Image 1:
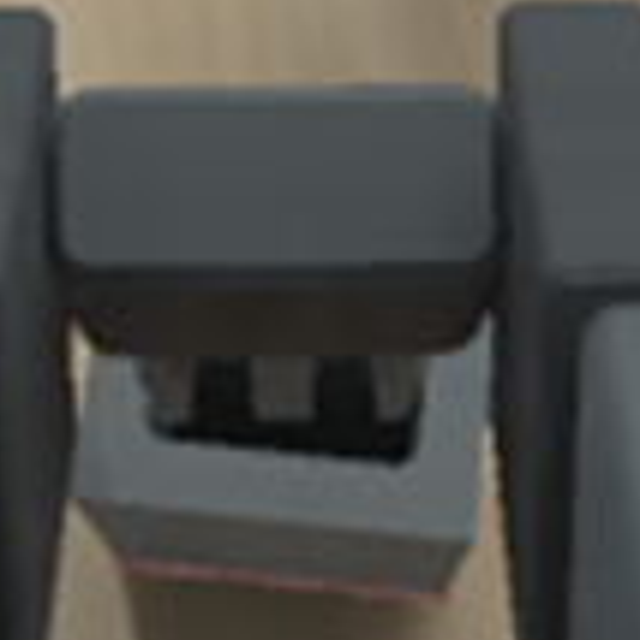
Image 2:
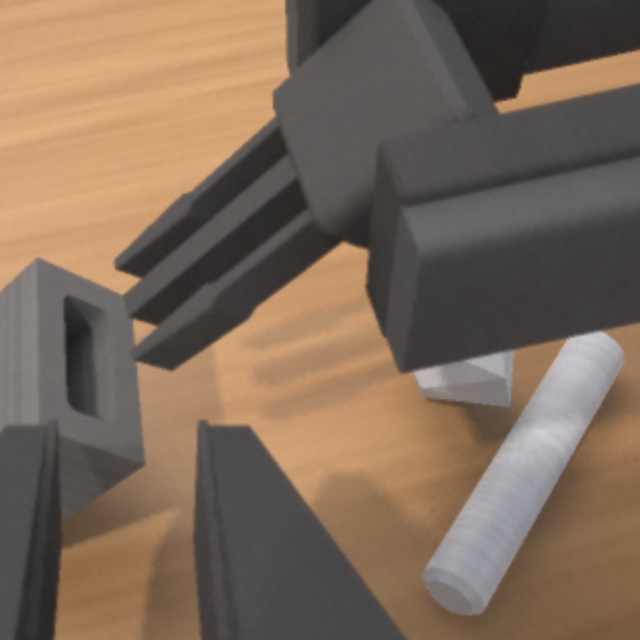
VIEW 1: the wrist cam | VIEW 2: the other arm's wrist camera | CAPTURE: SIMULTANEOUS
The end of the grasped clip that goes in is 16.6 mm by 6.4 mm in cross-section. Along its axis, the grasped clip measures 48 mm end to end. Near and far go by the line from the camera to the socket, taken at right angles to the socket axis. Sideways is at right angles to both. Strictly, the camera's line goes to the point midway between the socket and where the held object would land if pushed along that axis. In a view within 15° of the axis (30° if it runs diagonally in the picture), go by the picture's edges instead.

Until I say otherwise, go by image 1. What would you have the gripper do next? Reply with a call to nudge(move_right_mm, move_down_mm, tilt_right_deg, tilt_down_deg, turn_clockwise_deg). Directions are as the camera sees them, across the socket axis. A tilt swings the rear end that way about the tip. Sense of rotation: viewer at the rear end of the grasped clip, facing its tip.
nudge(0.0, 0.0, 0, 0, 7)
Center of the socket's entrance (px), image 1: (286, 395)
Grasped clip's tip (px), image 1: (283, 368)
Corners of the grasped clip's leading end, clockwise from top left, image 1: (161, 319), (404, 316), (406, 418), (161, 421)
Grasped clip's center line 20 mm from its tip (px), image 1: (281, 305)
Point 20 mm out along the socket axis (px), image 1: (281, 340)
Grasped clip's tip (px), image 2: (142, 314)
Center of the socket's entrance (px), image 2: (89, 357)
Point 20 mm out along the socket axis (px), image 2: (190, 274)
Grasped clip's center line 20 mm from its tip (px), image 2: (254, 222)
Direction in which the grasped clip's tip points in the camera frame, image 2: [-0.62, 0.55, 0.56]
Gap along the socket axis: 10.9 mm
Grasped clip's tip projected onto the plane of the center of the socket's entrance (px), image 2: (89, 357)
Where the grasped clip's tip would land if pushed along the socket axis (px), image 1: (285, 396)
